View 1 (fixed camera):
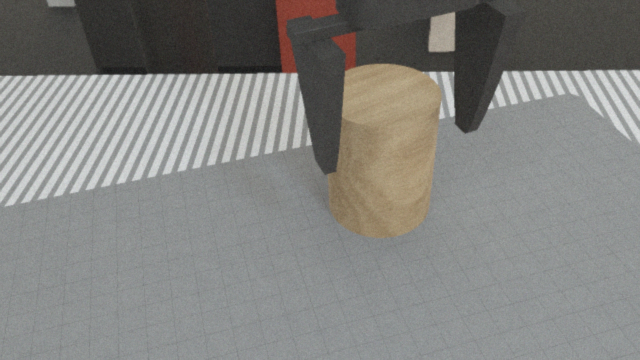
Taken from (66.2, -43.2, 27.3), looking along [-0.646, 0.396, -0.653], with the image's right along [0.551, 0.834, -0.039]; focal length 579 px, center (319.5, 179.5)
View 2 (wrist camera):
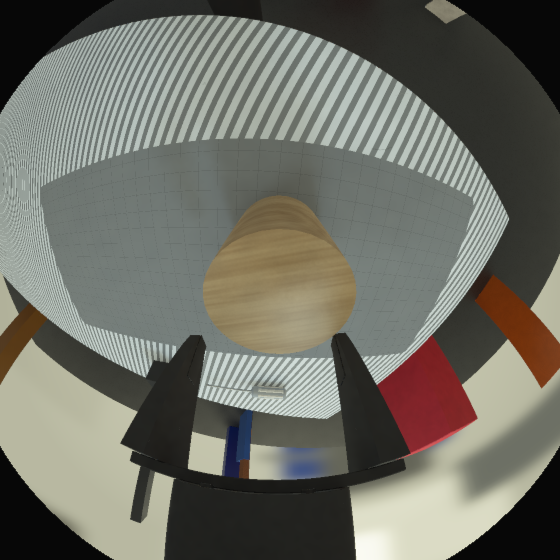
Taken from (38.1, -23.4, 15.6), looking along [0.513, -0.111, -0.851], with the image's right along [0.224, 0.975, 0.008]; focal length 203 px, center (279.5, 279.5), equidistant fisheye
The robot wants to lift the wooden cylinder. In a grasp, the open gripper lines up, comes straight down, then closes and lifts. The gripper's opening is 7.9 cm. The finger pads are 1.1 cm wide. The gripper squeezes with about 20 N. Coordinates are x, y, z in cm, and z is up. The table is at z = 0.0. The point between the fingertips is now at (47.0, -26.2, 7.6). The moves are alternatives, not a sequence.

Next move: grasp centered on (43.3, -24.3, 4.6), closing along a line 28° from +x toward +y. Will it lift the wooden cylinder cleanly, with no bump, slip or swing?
Yes.

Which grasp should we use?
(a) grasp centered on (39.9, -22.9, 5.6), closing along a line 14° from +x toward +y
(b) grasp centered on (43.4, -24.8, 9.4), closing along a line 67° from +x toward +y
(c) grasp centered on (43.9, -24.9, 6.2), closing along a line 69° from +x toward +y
(c)

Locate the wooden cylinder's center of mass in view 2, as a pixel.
(279, 261)

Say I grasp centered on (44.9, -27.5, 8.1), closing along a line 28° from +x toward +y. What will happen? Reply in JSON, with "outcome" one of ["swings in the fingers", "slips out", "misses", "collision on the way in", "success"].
{"outcome": "slips out"}

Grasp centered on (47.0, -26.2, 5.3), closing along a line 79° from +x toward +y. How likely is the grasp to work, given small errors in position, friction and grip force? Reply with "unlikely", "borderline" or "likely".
unlikely

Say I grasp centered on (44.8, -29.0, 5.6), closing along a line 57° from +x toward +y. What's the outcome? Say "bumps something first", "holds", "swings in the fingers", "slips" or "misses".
bumps something first

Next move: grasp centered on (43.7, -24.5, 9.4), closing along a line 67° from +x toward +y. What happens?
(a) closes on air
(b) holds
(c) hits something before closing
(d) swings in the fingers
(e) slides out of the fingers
a

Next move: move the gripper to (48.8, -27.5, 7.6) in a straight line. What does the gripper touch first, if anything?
Nothing

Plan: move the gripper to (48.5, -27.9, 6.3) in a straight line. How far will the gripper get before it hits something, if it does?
All the way
